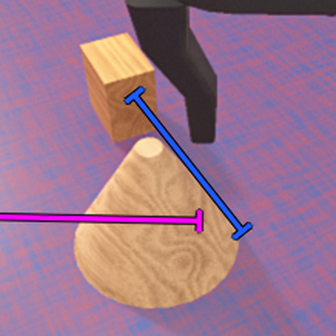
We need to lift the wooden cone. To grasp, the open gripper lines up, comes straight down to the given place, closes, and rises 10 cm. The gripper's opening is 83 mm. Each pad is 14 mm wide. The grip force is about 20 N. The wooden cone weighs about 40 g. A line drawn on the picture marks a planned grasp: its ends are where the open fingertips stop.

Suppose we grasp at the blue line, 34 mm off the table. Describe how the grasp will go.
It slips out as the fingers close.
